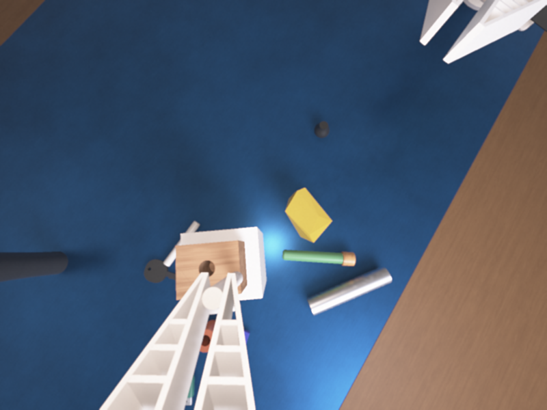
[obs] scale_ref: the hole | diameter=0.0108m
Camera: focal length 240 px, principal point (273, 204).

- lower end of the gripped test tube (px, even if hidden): (236, 277)
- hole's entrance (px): (206, 268)
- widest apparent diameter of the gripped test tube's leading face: 12 px
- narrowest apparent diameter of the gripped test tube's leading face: 12 px
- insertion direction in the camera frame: [0.00, 0.17, 0.99]
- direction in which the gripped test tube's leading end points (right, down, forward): [0.00, 0.17, 0.99]
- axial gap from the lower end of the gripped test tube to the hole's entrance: 2.0 mm
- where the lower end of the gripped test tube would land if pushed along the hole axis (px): (237, 277)
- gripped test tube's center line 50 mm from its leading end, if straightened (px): (218, 292)

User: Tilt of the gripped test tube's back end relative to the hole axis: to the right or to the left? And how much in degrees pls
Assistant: 0 degrees

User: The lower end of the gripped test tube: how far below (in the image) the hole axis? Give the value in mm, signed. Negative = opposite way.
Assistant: 5.4
